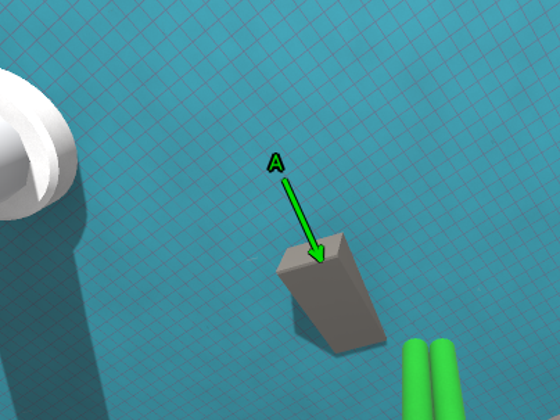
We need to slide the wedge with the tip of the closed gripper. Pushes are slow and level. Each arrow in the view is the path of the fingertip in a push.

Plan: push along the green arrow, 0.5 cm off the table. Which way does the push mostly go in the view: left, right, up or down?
down

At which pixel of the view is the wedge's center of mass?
(330, 289)

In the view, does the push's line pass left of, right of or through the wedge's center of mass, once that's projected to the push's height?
Through it

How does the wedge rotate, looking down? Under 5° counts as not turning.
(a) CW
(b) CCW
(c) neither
c
